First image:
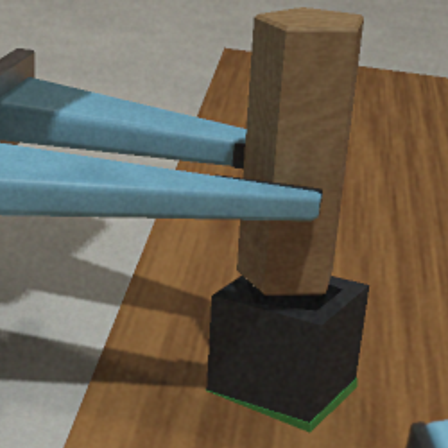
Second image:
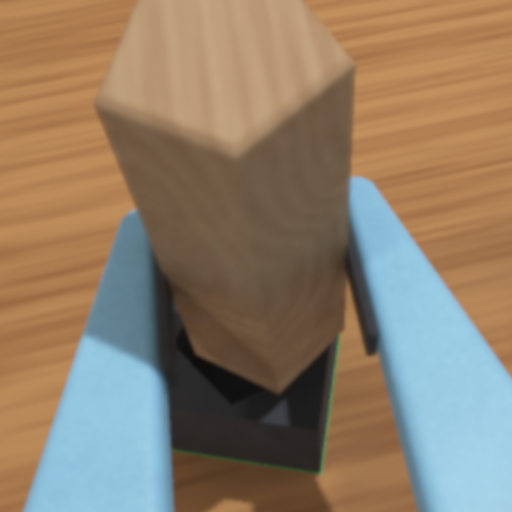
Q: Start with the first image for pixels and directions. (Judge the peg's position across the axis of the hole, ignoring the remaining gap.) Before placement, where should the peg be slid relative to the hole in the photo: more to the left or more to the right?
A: It should be slid more to the right.
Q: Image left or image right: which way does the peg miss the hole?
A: Image left
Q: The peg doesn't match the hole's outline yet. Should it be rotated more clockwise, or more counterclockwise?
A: It should be rotated more clockwise.
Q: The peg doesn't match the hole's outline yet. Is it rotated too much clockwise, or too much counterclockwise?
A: It's rotated too much counterclockwise.
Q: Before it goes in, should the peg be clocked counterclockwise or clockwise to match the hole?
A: clockwise
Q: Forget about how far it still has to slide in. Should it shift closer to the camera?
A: No
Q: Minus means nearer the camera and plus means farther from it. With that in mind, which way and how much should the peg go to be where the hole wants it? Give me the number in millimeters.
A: +3.8 mm
